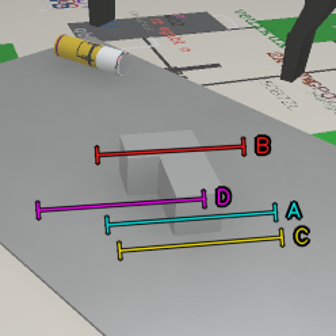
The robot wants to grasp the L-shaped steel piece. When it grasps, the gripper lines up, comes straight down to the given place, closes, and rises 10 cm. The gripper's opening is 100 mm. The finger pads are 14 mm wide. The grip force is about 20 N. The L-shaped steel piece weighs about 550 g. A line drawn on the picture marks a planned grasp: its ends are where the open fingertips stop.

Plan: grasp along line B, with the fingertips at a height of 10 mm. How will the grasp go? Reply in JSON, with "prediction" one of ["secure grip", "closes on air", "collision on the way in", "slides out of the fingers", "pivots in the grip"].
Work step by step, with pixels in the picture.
Open fingertips: (97, 155) and (243, 146)
Way in: clear.
The fingers overlap it by 17 mm from their tips.
They meet a corner or a slope.
That's too steep for friction to hold.
Answer: {"prediction": "slides out of the fingers"}
